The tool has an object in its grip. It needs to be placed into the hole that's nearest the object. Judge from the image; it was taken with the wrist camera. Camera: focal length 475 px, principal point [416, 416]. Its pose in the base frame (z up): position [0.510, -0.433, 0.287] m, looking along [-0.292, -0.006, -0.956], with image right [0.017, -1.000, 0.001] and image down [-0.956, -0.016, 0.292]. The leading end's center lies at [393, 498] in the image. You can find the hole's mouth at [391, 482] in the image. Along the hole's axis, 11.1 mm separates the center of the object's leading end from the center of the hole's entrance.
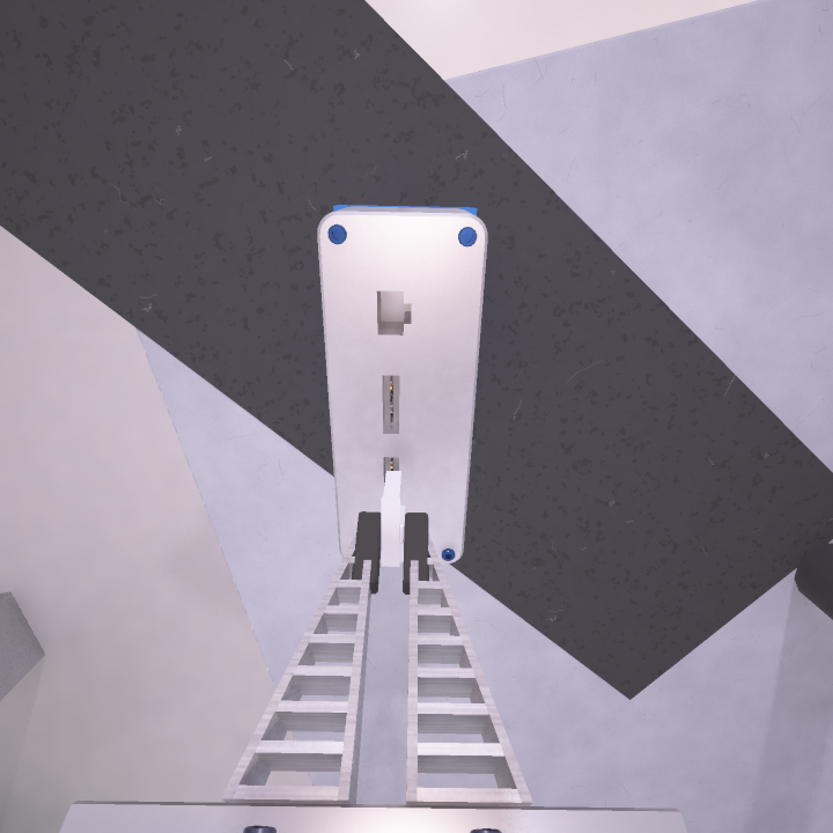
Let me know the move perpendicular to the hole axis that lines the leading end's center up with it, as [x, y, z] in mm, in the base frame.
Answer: [-1.8, 1.3, -0.3]
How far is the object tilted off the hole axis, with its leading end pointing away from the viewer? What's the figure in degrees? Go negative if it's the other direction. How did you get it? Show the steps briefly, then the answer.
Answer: If it were straight, the object would be seen about 36° from end-on
It's seen about 29° from end-on
Its back end leans 36 - 29 = 7° toward the viewer, so its leading end points away from the viewer
Final answer: 7
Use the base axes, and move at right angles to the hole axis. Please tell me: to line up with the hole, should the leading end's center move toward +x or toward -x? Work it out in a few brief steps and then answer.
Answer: Move to the right ≈ -1.1 mm, along [-0.07, -1.00, -0.01]
Move away from the viewer ≈ 1.9 mm, along [-0.99, 0.07, -0.16]
x: -1.1 × -0.07 + 1.9 × -0.99 = -1.8 mm
Final answer: -x
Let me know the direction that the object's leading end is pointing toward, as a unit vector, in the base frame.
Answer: [0.04, 0.00, -1.00]
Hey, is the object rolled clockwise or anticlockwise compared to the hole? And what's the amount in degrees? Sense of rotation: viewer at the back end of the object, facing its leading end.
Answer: 0°
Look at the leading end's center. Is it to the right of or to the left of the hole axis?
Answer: Right
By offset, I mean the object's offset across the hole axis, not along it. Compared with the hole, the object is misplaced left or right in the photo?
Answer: Right
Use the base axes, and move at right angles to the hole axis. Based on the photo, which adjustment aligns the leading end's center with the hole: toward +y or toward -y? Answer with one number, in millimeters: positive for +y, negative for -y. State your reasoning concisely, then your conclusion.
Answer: Move to the right ≈ -1.1 mm, along [-0.07, -1.00, -0.01]
Move away from the viewer ≈ 1.9 mm, along [-0.99, 0.07, -0.16]
y: -1.1 × -1.0 + 1.9 × 0.07 = 1.2 mm
Final answer: 1.2
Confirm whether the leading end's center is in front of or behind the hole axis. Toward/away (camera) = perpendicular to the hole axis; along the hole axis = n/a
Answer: In front
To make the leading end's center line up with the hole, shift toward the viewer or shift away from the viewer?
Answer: Away
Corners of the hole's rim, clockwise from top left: [383, 457], [399, 457], [399, 507], [384, 506]
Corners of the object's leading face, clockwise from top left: [386, 470], [401, 470], [400, 525], [386, 525]
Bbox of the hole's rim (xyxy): [383, 457, 399, 507]
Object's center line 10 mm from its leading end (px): [392, 515]
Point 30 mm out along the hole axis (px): [386, 544]
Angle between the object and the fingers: 24°
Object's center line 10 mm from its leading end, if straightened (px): [392, 518]
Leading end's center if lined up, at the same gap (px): [389, 503]
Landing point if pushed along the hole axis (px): [395, 478]
